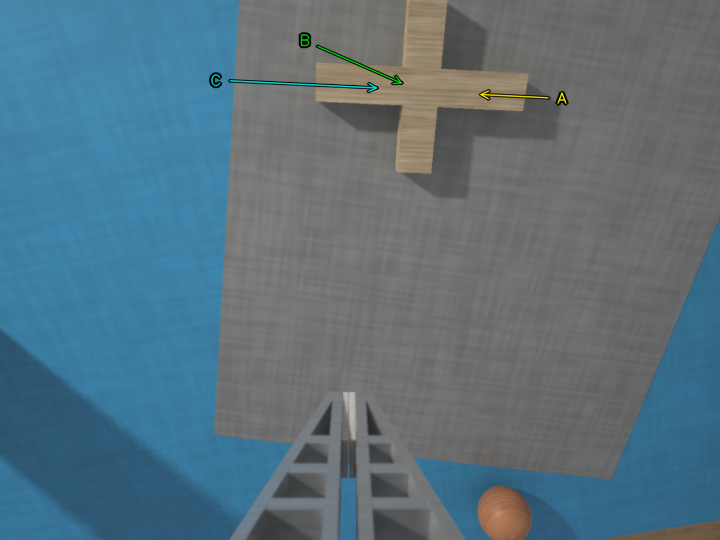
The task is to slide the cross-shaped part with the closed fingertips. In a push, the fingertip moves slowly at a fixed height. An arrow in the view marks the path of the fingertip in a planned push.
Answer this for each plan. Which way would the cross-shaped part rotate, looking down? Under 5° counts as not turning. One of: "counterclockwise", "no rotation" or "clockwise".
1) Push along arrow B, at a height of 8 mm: counterclockwise
